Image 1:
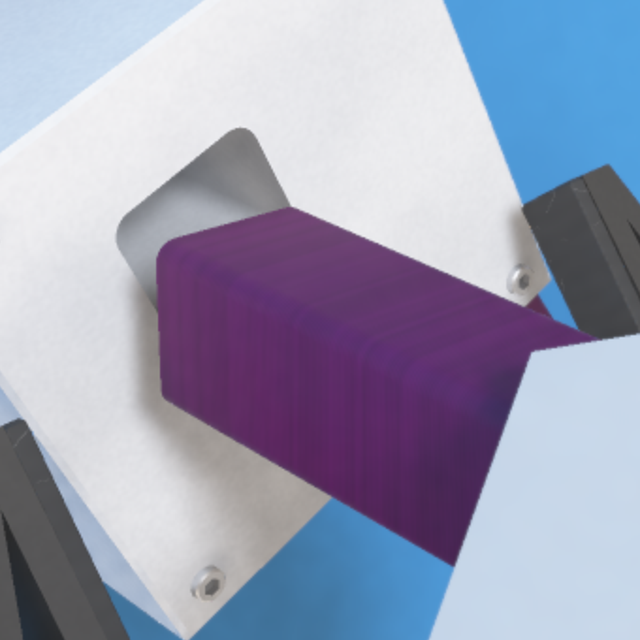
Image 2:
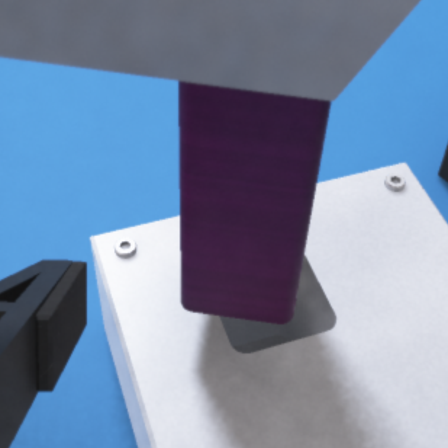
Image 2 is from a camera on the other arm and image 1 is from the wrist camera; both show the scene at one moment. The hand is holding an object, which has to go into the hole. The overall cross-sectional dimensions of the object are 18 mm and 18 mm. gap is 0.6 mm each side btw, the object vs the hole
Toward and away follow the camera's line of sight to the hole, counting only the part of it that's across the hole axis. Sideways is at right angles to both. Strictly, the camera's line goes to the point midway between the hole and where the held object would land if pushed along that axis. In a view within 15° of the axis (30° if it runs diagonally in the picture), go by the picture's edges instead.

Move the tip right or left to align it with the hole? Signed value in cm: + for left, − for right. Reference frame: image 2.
-0.49
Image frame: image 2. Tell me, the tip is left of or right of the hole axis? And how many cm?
0.49 cm left
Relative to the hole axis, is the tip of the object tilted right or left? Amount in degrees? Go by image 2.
1° left
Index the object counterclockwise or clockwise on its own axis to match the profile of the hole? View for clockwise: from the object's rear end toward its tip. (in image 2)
Counterclockwise
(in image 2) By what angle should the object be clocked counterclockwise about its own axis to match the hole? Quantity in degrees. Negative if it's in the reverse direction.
27
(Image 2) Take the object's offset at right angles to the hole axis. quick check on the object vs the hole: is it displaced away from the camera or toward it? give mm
toward the camera, 2.7 mm
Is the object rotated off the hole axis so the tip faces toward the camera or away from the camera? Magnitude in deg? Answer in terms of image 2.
0°
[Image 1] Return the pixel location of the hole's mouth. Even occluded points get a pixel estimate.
(215, 238)
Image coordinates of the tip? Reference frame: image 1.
(234, 303)
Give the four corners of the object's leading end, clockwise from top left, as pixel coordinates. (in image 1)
(155, 243), (303, 202), (304, 357), (161, 409)
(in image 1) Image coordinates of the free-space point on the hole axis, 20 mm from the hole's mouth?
(333, 296)
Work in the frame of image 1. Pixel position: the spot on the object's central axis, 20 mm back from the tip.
(361, 367)
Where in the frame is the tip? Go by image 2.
(242, 272)
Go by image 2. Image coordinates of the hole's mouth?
(269, 296)
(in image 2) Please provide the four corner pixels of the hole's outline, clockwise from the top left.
(200, 268), (299, 243), (342, 326), (235, 357)
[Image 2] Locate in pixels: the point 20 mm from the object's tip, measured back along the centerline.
(249, 188)
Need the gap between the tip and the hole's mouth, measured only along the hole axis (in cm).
0.99
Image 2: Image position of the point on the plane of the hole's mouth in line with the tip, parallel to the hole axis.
(240, 307)
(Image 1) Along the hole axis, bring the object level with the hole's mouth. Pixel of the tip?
(177, 274)
